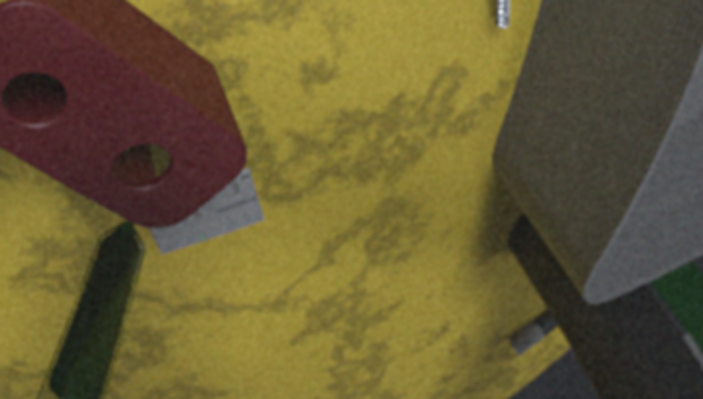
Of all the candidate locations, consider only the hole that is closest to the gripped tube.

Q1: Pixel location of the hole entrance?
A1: (142, 167)
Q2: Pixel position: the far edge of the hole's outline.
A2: (145, 188)
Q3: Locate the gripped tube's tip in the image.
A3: (127, 225)
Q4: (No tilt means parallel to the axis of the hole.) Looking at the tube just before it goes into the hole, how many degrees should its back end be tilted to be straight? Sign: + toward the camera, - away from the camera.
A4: -16°
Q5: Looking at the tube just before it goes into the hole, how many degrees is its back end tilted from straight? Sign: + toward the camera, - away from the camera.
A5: +16°
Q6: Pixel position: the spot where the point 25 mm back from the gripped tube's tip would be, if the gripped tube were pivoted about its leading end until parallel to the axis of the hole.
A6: (139, 311)
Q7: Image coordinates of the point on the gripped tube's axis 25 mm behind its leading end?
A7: (107, 291)
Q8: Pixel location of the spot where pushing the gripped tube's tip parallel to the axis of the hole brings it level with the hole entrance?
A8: (120, 177)
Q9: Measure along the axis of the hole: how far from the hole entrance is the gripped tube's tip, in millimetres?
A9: 16.7 mm
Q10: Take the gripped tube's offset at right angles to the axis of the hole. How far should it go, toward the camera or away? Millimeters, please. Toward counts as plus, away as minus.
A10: +2.0 mm
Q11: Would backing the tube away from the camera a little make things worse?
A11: Yes
